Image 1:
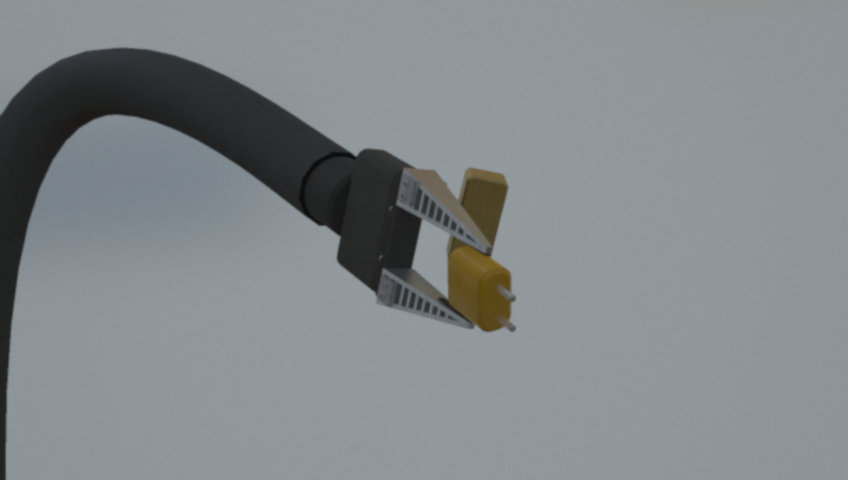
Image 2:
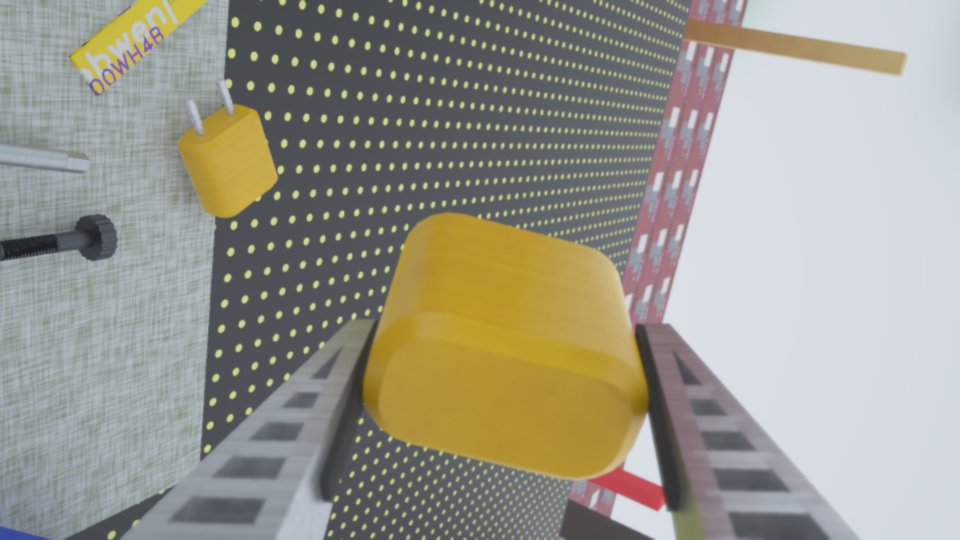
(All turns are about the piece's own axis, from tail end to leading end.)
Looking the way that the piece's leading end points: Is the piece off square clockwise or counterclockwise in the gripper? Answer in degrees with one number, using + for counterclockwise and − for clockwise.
-16

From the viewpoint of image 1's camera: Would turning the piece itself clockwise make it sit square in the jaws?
yes

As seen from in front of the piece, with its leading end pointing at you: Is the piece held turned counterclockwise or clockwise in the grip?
counterclockwise

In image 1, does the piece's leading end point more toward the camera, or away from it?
toward

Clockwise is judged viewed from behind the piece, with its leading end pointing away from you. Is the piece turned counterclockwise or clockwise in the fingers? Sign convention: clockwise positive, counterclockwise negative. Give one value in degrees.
16
